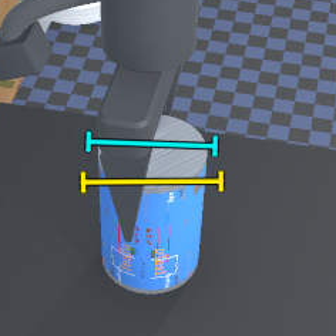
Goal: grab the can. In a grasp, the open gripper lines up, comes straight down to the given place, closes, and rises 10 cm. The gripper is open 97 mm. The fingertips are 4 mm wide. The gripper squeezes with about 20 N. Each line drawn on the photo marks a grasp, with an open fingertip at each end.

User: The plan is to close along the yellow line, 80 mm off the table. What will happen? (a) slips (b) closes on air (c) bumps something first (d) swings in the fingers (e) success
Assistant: e
